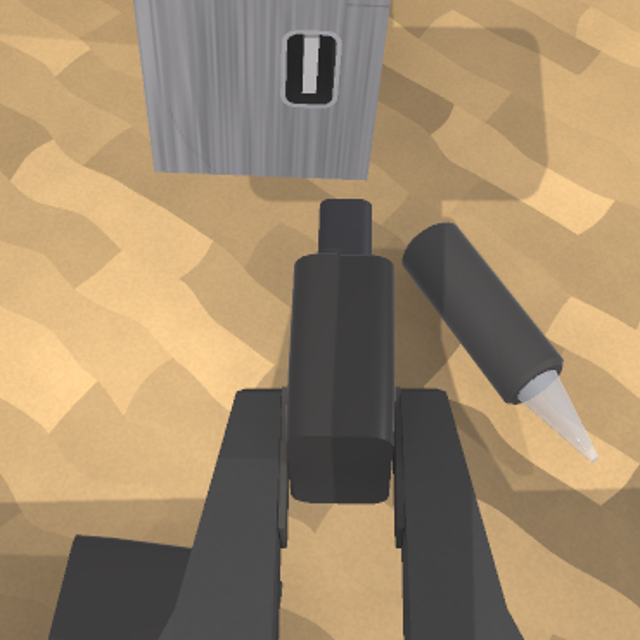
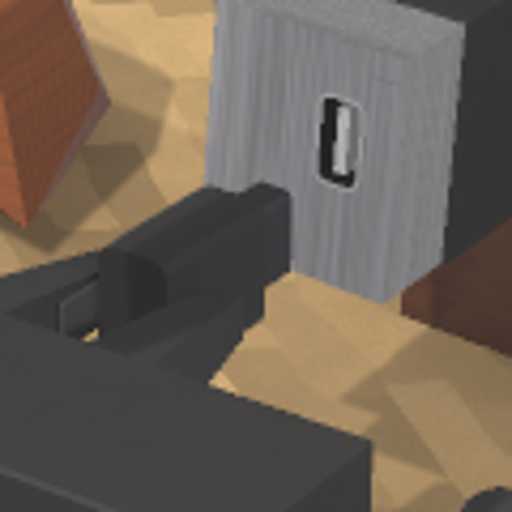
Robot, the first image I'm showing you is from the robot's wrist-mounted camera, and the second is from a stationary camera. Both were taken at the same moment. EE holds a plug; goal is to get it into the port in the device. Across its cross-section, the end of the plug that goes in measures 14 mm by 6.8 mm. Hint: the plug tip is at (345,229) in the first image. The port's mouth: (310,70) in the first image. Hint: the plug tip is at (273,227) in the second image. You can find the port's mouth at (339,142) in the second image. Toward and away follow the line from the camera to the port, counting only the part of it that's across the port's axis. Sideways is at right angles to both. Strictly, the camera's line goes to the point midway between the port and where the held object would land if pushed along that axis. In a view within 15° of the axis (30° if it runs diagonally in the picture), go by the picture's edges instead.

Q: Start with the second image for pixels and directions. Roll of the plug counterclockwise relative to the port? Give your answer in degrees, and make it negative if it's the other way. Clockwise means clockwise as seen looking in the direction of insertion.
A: 3.6
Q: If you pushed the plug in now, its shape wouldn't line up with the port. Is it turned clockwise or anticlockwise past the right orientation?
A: It's turned anticlockwise past it.
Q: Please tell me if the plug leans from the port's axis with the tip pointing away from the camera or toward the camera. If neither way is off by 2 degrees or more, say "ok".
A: ok
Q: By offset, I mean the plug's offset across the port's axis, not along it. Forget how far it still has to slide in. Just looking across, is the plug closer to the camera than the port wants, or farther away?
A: closer
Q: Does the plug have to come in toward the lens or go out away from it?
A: out
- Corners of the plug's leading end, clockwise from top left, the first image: (319,197), (372,198), (369,259), (321,258)
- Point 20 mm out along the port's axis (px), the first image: (308,179)
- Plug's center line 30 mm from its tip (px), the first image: (340,434)
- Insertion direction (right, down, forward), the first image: [0.00, -0.84, 0.55]
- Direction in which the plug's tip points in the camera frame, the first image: [0.02, -0.84, 0.54]
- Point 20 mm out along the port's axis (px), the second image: (268,186)
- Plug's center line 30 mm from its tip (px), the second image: (152,303)
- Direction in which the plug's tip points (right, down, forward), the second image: [0.60, -0.26, 0.76]
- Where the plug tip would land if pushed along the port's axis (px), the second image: (366,167)
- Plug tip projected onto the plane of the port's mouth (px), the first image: (345,84)
